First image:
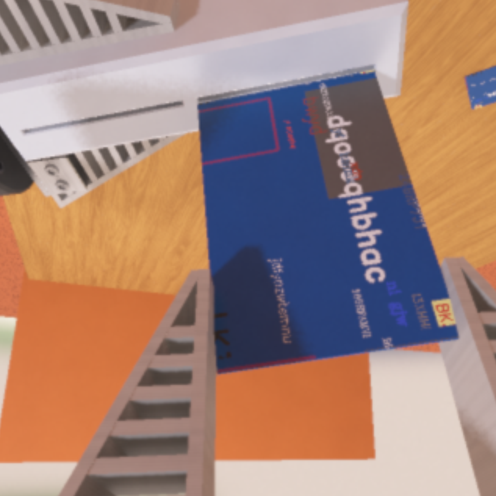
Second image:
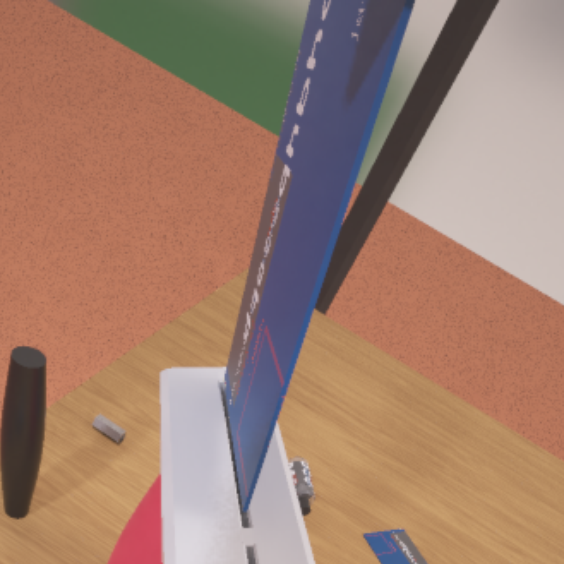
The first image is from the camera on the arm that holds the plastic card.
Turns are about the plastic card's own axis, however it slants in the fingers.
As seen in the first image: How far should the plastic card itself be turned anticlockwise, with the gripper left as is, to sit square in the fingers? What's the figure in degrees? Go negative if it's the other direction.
-6
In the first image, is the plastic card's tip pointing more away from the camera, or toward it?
away
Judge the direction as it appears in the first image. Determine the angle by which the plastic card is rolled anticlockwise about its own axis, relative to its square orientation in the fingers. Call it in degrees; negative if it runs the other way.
6
